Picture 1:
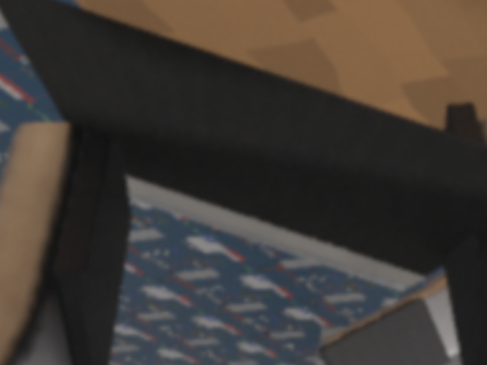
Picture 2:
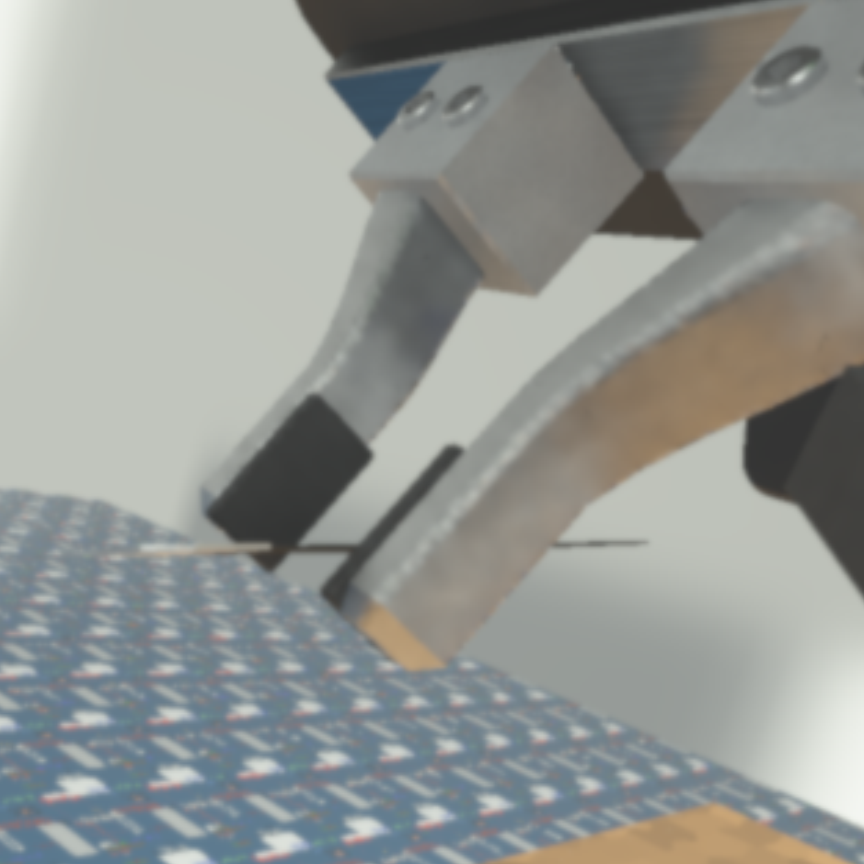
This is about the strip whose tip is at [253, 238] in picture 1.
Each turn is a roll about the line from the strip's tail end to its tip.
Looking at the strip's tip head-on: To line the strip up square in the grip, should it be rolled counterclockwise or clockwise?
clockwise
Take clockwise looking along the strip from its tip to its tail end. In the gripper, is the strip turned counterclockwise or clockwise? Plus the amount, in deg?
counterclockwise, 19°
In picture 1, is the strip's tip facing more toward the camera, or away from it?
away
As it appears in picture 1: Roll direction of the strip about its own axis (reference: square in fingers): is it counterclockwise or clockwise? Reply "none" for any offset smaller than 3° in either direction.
clockwise
